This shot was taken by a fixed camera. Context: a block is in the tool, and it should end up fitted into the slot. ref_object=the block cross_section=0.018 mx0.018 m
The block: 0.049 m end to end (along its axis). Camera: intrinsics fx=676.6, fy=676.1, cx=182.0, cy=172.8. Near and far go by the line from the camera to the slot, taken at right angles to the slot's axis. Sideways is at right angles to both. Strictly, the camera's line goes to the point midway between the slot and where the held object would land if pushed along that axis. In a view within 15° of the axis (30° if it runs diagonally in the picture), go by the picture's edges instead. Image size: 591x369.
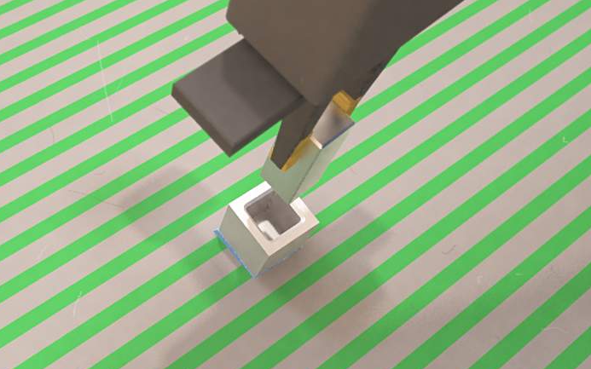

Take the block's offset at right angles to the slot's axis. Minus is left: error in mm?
-2.0 mm

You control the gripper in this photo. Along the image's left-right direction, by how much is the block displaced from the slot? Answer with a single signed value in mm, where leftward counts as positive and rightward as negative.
+2.0 mm

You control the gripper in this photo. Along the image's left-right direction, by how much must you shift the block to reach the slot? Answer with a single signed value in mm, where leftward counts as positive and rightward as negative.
-2.0 mm

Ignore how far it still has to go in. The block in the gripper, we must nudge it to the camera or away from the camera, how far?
To the camera, 0.9 mm.

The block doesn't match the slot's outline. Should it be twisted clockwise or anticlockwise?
clockwise
